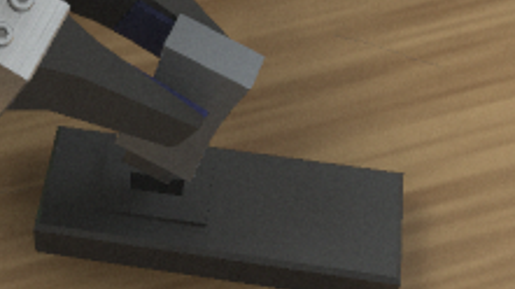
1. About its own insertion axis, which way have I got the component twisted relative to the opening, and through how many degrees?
Clockwise, through 13 degrees.
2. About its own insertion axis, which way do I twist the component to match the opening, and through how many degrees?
Counterclockwise, through 13 degrees.
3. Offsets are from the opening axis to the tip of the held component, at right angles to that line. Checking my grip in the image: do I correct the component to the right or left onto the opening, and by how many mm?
Right, 2.1 mm
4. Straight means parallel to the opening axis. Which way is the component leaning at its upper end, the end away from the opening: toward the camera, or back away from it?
Back away from it
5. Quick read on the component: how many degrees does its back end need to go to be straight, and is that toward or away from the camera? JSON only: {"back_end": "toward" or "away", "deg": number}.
{"back_end": "toward", "deg": 3}
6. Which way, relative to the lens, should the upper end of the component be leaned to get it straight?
Toward the lens
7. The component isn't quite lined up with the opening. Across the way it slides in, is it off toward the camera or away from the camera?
away
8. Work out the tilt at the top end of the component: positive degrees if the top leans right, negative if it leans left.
+17°
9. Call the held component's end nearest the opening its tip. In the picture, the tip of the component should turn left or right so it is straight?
right
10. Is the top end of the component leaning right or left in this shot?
Right.
